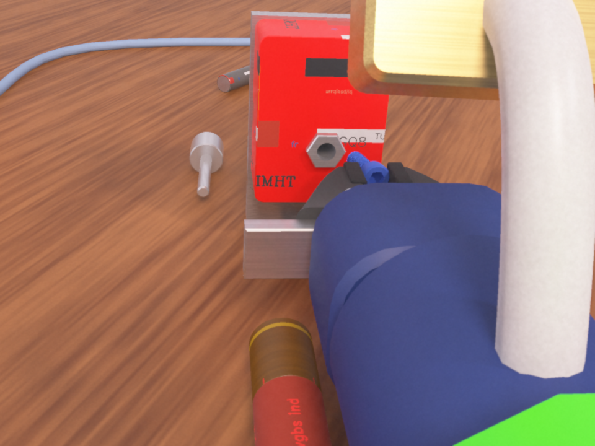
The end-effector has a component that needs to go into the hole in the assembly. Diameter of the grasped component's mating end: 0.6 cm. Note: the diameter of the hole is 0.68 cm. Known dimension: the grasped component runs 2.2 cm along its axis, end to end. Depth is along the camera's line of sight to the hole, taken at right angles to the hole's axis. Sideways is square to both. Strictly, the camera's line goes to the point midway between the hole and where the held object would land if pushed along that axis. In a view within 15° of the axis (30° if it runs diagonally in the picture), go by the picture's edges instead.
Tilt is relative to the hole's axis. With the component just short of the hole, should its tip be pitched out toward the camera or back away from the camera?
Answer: Out toward the camera

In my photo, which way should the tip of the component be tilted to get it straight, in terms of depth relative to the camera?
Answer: Toward the camera

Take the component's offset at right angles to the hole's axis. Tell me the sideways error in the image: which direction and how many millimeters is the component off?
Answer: Right, 8 mm

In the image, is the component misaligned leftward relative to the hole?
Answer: No

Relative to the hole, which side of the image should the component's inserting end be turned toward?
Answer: Right

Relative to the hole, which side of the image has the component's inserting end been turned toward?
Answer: Left

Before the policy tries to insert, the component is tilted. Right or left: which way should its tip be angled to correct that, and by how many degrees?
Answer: Right, 10 degrees

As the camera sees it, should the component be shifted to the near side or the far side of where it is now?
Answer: the near side

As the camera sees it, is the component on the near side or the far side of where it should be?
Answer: the far side
